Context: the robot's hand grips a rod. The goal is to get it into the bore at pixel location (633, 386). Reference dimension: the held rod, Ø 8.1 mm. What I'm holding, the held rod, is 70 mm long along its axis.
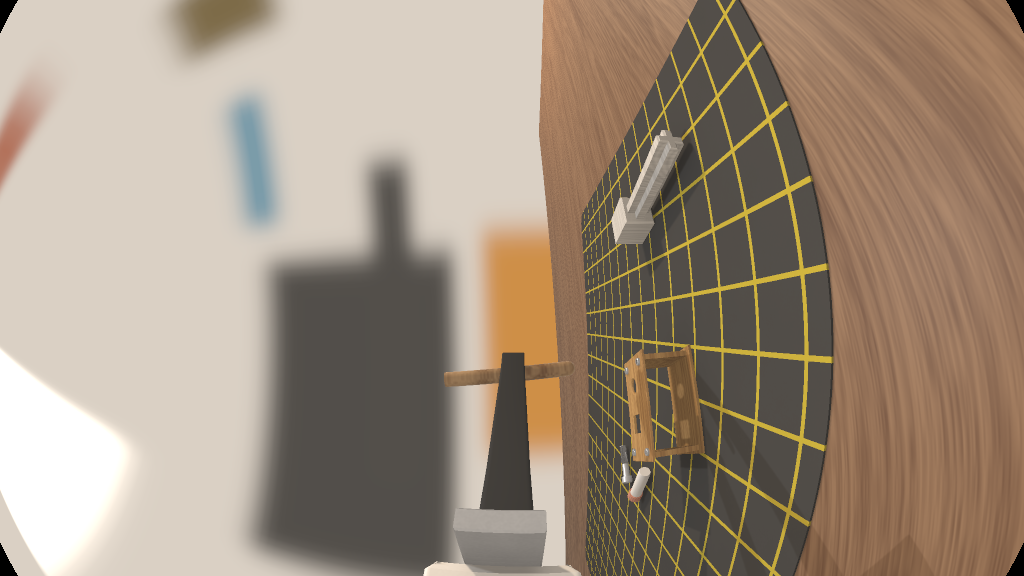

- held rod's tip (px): (574, 367)
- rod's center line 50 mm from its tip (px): (482, 377)
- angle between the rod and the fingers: 86°
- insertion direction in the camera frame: [1.00, -0.03, -0.01]
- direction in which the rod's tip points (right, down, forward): [1.00, -0.09, 0.01]
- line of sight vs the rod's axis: 81°
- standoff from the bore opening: 35 mm
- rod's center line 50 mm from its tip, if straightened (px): (482, 370)
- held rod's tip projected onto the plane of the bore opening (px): (636, 363)
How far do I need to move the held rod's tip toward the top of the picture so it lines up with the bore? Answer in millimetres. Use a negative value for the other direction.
-13
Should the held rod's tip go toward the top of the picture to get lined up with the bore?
no
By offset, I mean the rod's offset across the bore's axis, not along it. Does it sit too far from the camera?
No.
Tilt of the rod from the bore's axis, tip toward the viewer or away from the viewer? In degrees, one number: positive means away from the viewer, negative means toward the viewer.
0
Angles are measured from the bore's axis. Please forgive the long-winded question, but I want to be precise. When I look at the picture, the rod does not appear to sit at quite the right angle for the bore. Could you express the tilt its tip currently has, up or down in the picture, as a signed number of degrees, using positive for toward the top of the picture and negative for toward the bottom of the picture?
+4°
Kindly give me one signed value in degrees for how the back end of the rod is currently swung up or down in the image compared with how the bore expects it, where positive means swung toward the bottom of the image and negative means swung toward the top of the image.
+4°
